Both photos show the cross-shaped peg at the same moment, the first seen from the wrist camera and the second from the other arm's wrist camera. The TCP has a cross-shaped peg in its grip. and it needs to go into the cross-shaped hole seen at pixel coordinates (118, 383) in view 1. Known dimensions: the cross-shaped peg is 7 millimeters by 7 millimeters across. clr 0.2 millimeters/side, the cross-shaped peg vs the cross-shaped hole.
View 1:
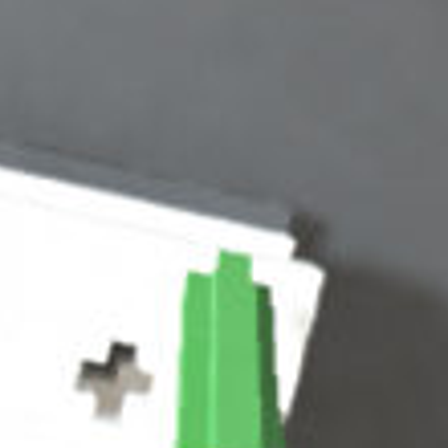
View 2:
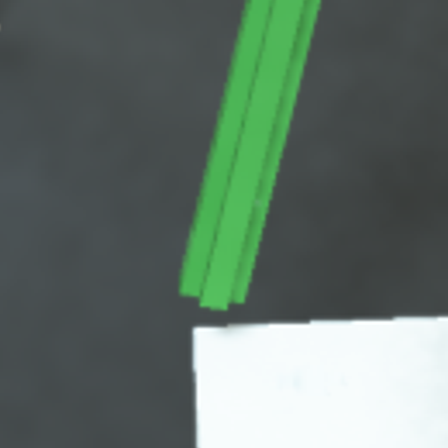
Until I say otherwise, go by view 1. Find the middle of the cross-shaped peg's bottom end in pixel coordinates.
[226, 292]
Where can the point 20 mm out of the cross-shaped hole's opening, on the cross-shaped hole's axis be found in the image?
[135, 440]
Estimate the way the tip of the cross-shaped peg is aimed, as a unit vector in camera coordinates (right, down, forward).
[0.00, -0.43, 0.90]
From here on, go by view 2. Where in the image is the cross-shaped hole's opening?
[310, 380]
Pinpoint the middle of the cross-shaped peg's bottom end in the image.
[211, 292]
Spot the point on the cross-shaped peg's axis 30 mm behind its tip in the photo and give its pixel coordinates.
[272, 43]
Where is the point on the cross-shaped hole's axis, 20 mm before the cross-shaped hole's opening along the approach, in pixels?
[308, 211]
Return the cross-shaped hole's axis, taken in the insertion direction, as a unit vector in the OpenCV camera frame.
[0.01, 0.94, 0.34]
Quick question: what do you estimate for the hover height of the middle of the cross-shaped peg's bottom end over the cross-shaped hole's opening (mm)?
8.3 mm
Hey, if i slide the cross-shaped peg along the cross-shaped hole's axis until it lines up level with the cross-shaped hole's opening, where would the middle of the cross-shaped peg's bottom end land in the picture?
[212, 360]
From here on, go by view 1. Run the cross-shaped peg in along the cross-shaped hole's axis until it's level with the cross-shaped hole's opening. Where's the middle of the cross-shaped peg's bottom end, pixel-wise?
[215, 275]
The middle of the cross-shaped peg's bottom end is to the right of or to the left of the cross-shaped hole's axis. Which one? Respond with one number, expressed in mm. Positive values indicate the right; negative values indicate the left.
8.0
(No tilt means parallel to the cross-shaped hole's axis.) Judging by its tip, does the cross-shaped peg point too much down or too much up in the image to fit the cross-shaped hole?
up
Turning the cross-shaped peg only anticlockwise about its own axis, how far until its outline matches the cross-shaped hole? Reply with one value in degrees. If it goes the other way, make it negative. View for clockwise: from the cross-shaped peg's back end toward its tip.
-3
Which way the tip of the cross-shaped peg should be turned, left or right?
It should be turned to the left.
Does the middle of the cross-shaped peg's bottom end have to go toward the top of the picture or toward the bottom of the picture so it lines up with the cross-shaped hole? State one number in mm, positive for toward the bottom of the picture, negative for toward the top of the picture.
8.8
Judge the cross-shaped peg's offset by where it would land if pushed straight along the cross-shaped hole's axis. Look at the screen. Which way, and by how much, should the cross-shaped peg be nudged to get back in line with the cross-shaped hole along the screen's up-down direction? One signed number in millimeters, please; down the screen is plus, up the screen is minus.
+8.8 mm
